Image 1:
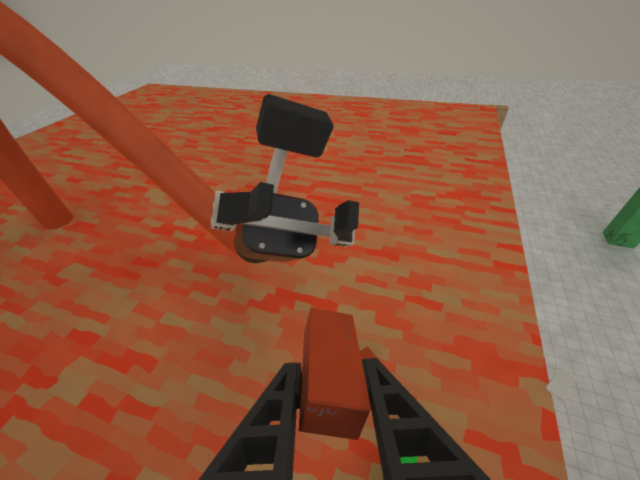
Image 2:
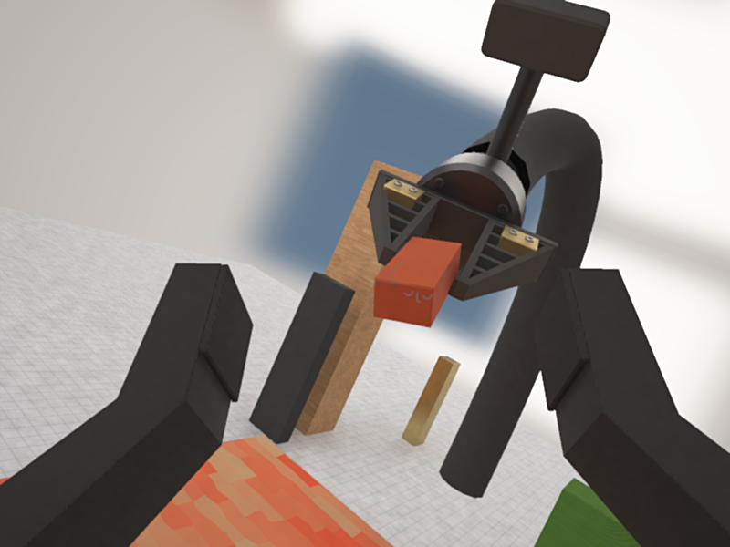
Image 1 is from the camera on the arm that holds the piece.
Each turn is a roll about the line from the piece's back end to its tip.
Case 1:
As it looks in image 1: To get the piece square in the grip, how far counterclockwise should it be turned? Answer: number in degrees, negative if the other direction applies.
+16

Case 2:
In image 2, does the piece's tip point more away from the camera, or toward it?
toward
